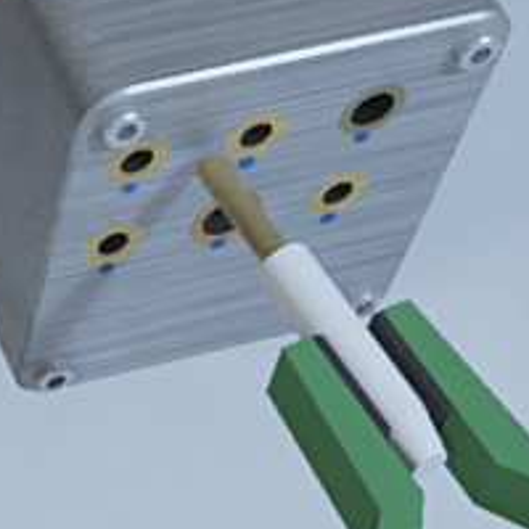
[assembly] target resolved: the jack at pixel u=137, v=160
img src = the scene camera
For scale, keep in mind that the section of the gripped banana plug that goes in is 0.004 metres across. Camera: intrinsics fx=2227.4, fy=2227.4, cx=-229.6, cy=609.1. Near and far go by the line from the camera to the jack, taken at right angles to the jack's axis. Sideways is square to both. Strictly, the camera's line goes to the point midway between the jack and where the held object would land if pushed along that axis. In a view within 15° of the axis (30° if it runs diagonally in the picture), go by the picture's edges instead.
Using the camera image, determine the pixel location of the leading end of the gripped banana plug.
[207, 162]
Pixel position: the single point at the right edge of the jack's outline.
[153, 152]
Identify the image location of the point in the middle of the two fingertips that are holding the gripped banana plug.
[337, 345]
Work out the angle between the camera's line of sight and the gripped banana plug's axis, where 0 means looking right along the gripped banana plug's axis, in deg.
59.6°
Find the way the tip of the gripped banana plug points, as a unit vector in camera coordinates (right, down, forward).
[-0.42, -0.79, 0.45]
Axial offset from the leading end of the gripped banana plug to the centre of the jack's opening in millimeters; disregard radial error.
2 mm
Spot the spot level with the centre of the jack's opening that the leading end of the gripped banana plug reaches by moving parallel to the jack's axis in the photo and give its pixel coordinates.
[202, 153]
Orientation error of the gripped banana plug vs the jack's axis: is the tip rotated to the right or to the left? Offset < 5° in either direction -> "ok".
Left
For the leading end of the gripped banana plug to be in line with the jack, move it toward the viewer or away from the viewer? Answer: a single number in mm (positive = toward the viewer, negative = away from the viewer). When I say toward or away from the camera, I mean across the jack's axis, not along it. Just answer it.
6
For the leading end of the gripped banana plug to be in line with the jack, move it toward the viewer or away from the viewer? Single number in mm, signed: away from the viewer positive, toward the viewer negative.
-6
